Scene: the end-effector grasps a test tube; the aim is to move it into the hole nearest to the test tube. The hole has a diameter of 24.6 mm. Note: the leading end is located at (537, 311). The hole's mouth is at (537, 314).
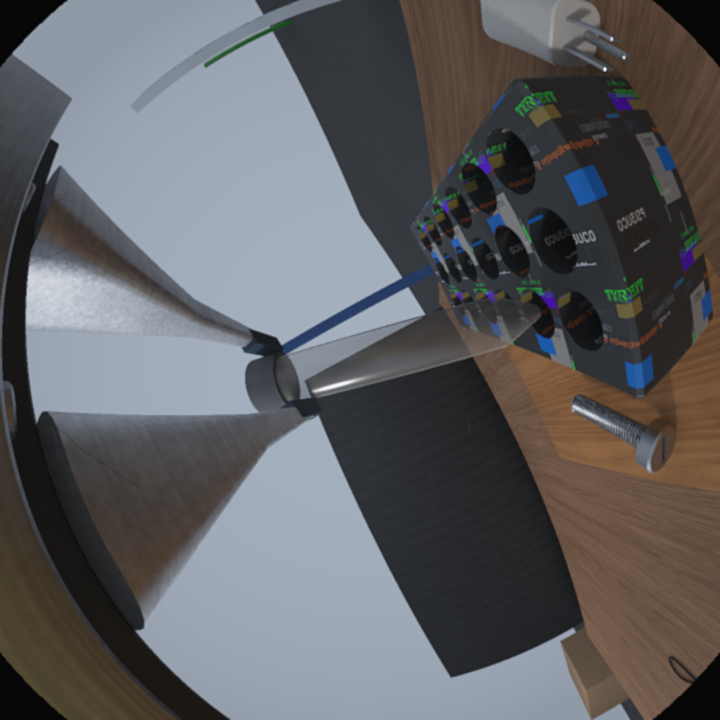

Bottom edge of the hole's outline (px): (550, 338)
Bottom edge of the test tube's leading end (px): (539, 317)
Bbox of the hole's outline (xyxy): [521, 289, 554, 338]
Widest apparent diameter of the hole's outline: 55 px
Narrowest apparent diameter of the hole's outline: 24 px
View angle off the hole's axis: 61.9 deg
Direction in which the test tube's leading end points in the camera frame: [0.95, -0.26, -0.16]
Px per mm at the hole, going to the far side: 1.0
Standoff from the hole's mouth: 2.8 mm
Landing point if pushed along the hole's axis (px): (542, 308)
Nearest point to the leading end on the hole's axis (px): (532, 316)
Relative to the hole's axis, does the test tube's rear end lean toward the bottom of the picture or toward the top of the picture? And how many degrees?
12.7 deg up
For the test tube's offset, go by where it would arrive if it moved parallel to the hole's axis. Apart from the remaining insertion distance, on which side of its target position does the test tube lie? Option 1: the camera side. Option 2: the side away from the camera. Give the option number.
1
